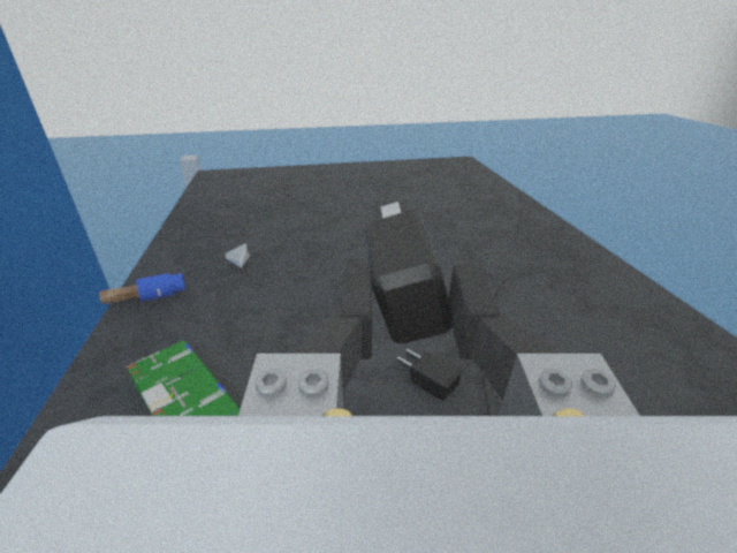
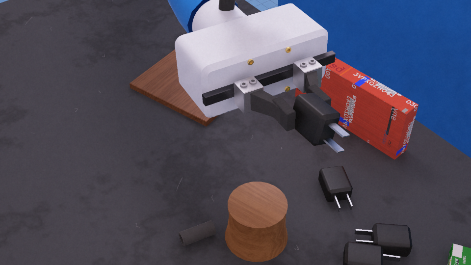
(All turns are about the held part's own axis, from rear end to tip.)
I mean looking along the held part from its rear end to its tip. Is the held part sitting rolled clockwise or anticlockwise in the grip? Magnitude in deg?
16.6° anticlockwise
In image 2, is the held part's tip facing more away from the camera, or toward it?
toward
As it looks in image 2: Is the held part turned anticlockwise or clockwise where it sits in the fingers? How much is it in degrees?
16.6° clockwise
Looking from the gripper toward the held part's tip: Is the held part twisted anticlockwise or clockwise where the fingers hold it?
anticlockwise
